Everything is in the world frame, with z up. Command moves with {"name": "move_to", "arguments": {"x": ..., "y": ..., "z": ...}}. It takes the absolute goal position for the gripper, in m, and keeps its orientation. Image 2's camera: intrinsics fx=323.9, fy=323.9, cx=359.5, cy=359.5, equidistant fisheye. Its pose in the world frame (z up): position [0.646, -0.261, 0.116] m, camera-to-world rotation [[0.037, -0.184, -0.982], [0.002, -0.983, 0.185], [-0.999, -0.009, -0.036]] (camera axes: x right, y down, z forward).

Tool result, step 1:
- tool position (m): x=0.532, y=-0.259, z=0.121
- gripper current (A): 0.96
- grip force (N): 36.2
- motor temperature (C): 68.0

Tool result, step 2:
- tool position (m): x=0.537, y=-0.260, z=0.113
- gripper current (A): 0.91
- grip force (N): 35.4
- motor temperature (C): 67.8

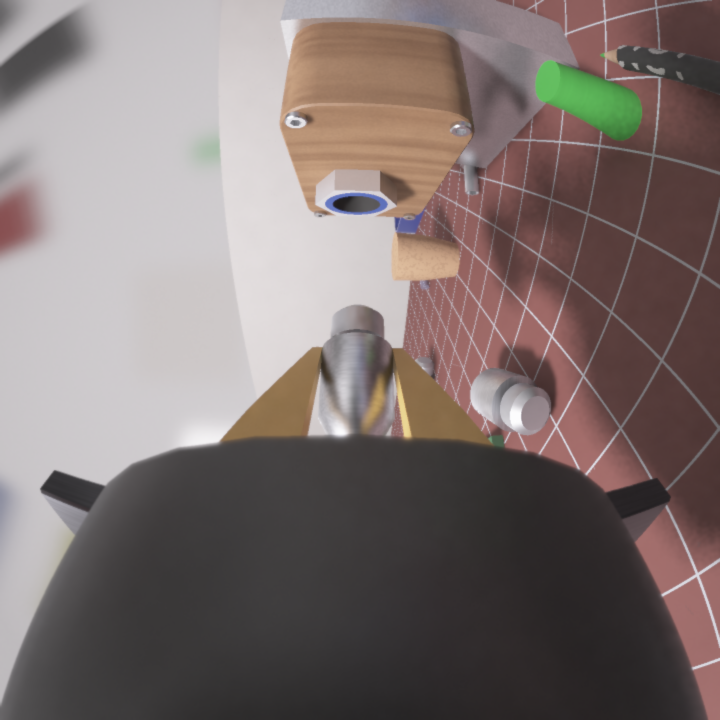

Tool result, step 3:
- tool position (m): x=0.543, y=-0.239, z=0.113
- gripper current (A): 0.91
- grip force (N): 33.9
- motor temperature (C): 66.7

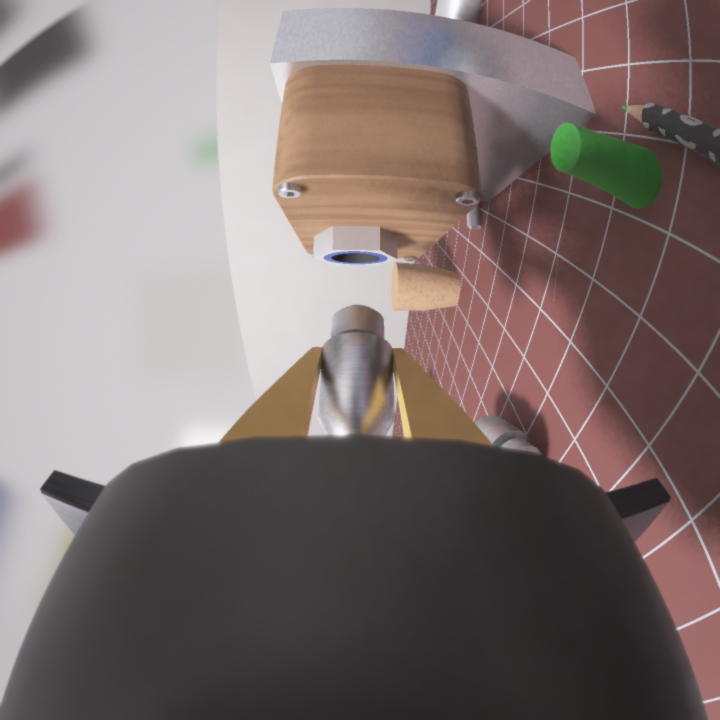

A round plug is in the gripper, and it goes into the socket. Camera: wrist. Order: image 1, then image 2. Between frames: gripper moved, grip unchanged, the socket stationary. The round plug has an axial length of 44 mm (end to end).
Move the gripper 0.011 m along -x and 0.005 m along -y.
{"name": "move_to", "arguments": {"x": 0.532, "y": -0.244, "z": 0.113}}
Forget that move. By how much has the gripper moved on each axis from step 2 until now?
x=0.006, y=0.021, z=0.000
